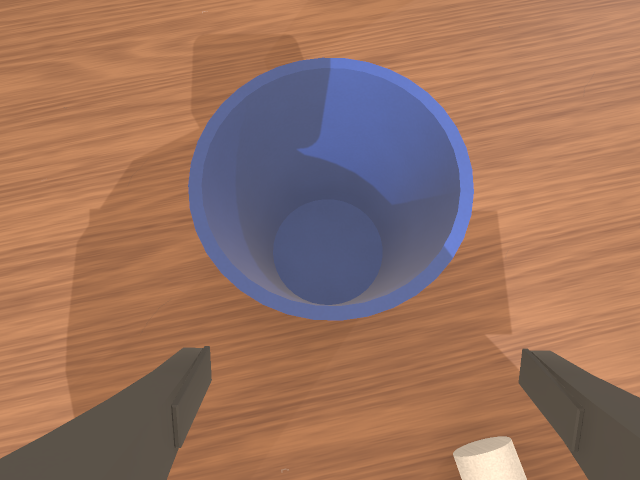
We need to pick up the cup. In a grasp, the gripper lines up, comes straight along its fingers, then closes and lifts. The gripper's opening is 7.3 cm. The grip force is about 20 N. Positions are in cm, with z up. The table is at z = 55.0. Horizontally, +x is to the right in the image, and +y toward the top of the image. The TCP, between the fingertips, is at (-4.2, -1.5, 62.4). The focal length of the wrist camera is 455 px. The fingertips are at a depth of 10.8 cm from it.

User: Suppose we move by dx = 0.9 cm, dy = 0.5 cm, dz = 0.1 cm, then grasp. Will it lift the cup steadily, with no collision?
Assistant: No

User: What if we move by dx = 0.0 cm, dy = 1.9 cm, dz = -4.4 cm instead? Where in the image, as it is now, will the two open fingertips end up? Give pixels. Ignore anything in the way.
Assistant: (245, 309) and (458, 311)

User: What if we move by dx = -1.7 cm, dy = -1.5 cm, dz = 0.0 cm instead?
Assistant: (133, 430) and (454, 433)
